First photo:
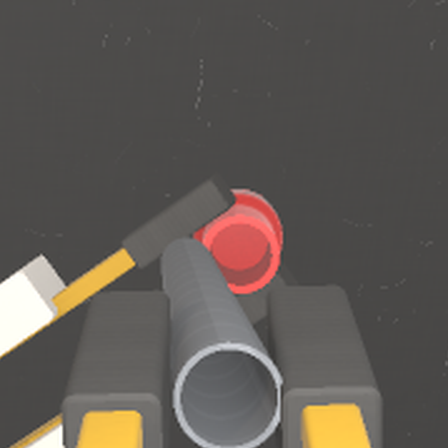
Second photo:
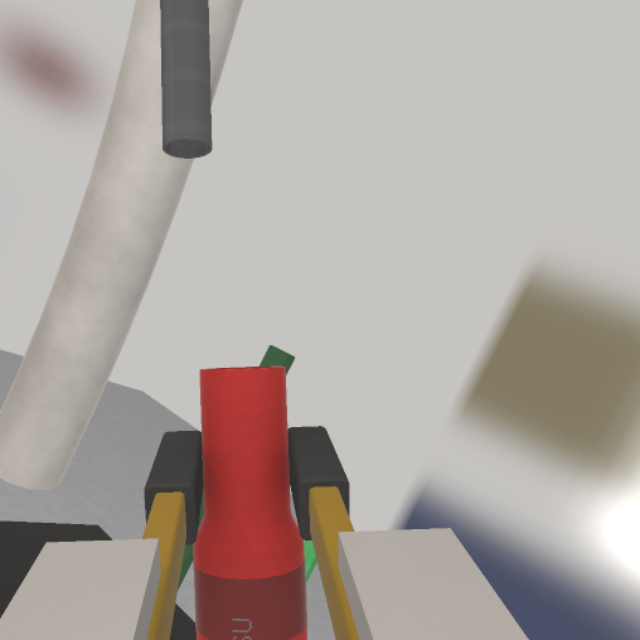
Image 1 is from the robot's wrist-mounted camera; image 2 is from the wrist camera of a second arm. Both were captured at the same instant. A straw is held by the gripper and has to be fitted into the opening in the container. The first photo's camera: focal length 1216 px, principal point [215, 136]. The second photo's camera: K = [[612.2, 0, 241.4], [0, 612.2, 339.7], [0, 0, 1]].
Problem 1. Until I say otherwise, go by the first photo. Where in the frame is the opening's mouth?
[240, 254]
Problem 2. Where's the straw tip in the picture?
[186, 263]
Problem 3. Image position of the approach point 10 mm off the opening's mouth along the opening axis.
[241, 259]
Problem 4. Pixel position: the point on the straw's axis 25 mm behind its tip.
[190, 275]
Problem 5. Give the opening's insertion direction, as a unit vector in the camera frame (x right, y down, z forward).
[0.01, -0.02, 1.00]
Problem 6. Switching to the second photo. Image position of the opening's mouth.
[242, 368]
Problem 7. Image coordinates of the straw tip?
[187, 149]
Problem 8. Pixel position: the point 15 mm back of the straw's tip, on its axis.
[186, 80]
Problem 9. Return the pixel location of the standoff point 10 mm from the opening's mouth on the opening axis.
[240, 322]
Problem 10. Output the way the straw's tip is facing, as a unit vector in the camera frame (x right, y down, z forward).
[0.03, 1.00, -0.09]
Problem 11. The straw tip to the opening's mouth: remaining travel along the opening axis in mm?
46.7 mm
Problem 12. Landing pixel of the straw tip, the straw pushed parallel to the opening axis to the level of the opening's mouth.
[195, 370]
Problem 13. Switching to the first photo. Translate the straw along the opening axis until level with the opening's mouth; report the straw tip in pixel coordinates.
[192, 238]
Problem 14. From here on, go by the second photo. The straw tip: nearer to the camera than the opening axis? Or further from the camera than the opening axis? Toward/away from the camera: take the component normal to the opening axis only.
Nearer
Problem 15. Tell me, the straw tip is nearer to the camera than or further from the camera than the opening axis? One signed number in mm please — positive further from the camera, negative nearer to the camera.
-6.9
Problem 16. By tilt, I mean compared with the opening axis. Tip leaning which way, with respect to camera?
Toward the camera.
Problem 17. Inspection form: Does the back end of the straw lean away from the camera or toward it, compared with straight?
The back end leans 4° away from the camera.
